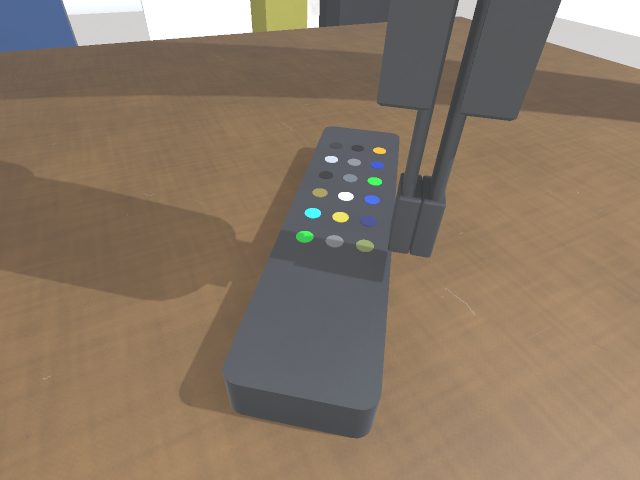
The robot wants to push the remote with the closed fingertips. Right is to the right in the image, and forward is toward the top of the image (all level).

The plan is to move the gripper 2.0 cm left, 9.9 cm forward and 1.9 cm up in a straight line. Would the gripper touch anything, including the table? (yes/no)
no
